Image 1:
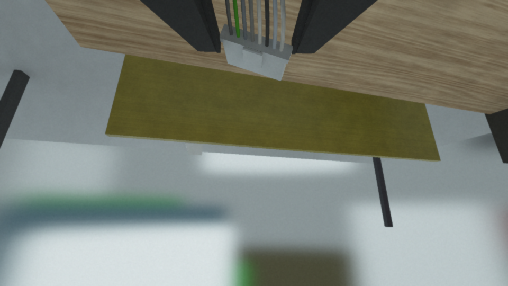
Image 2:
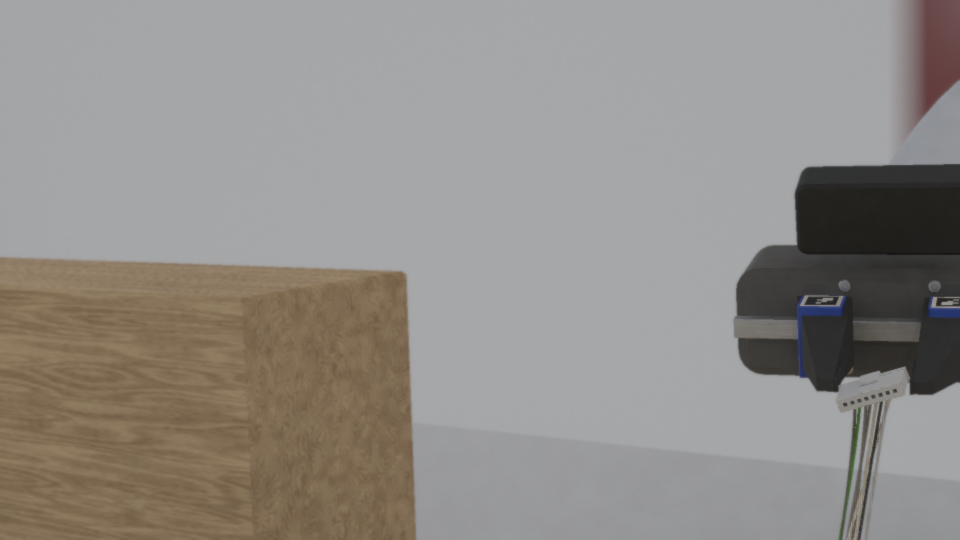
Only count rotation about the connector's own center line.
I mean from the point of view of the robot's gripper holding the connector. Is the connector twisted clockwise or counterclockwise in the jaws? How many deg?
Clockwise, 19°
